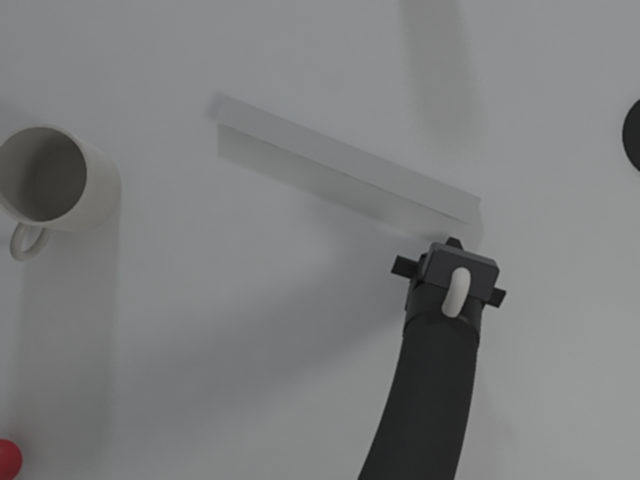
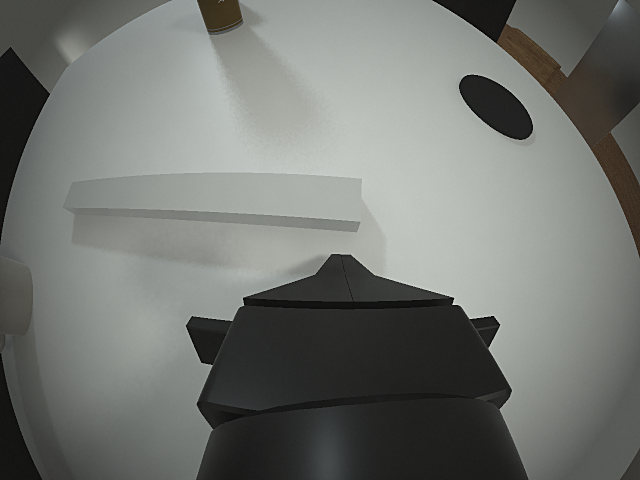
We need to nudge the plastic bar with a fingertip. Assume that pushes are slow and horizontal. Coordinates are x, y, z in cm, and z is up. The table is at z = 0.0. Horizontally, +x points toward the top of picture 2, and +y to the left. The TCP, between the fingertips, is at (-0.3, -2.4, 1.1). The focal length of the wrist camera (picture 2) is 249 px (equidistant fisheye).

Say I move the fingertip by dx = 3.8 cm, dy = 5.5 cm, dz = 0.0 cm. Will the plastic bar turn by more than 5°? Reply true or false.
true

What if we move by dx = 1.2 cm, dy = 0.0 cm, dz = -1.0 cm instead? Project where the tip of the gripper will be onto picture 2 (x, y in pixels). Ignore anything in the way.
(339, 242)
